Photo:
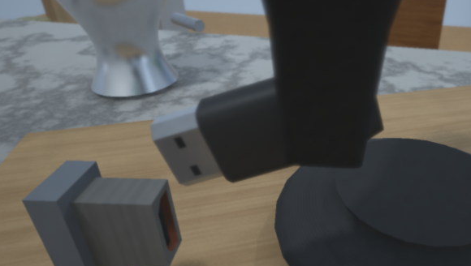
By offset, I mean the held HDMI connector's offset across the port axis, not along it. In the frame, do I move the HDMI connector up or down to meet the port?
down

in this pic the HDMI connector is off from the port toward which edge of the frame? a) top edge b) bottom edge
a

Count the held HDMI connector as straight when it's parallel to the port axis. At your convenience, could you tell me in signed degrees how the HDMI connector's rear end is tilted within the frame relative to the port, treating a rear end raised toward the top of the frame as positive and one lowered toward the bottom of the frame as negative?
+16°

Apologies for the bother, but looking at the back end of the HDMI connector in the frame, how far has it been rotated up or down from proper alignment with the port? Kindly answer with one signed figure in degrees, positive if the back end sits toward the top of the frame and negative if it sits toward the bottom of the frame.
+16°

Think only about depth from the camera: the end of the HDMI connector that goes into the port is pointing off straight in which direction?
Away from the camera

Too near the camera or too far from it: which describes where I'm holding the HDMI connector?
Too near the camera.

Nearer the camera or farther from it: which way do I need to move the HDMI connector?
Farther from it.
